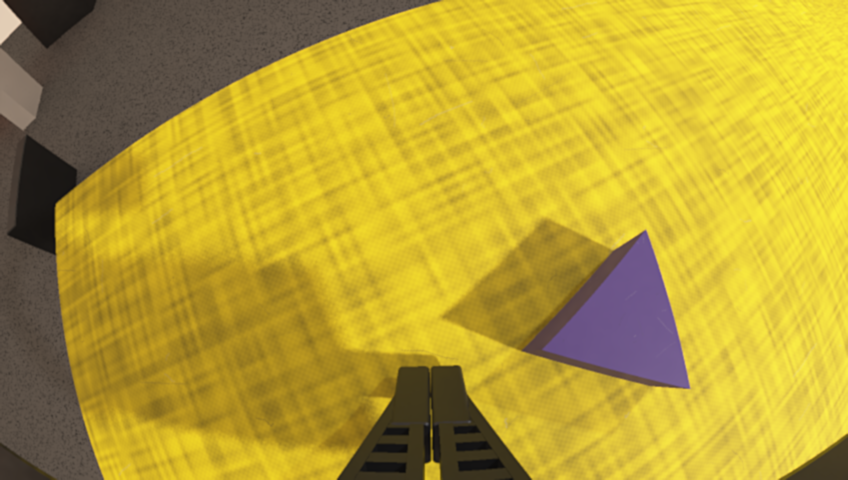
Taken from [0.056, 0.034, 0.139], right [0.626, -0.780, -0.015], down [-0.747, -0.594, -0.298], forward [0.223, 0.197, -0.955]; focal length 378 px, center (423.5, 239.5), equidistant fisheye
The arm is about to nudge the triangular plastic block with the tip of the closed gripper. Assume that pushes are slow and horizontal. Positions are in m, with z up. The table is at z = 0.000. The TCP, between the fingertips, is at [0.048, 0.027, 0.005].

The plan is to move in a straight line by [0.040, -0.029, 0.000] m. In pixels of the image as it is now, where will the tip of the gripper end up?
[560, 343]

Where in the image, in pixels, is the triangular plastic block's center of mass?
[615, 326]

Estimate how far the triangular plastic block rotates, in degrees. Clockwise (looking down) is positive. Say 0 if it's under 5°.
0
